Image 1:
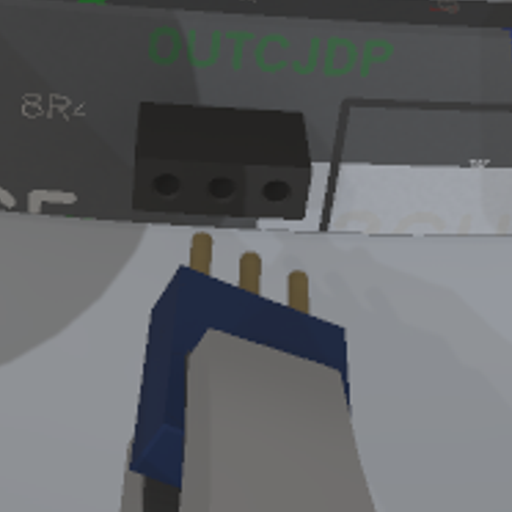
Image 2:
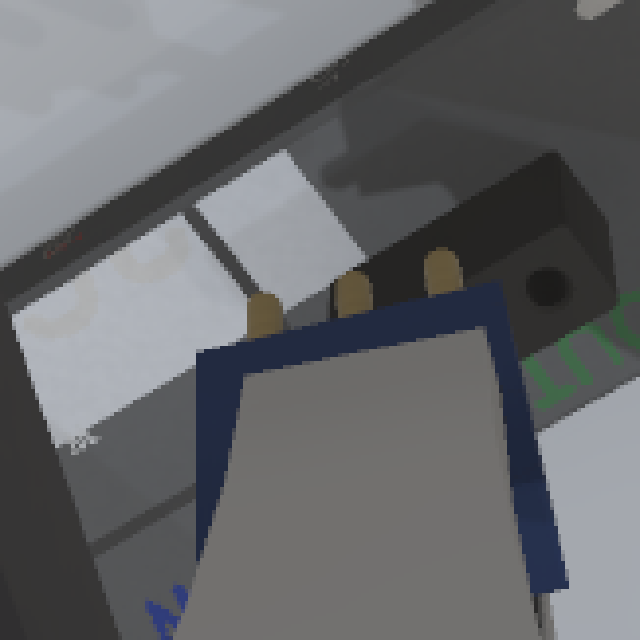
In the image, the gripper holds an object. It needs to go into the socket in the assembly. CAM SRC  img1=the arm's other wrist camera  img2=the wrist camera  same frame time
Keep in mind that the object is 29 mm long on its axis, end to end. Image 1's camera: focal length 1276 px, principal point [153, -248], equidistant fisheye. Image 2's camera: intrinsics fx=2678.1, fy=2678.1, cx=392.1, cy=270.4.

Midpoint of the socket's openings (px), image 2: [471, 334]
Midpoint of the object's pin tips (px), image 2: [352, 286]
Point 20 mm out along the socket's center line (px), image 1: [228, 332]
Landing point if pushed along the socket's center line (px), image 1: [249, 249]
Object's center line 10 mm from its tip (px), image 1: [248, 326]
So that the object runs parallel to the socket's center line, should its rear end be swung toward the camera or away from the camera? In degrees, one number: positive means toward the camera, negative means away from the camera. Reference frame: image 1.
-1.8
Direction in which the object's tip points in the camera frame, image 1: [0.08, -0.25, 0.96]
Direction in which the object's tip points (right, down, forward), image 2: [-0.06, -0.45, 0.89]
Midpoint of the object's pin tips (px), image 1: [250, 259]
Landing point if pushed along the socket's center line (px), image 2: [353, 273]
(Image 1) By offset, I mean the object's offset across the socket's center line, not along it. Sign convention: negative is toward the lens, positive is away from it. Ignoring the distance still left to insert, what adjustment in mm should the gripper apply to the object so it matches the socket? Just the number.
-7.4
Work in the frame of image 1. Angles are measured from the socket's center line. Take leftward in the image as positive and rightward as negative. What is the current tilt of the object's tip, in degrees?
-3.5°
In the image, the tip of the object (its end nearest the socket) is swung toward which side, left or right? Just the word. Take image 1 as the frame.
right
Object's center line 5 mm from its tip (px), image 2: [357, 328]
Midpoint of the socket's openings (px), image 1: [221, 190]
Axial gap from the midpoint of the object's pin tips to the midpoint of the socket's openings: 1.6 mm
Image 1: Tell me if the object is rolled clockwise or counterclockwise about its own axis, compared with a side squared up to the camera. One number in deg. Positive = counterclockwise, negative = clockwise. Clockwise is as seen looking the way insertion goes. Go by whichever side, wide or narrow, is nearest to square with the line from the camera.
-26.0
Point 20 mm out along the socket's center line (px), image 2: [480, 528]
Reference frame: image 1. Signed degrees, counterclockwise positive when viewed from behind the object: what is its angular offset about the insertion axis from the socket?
-20.7
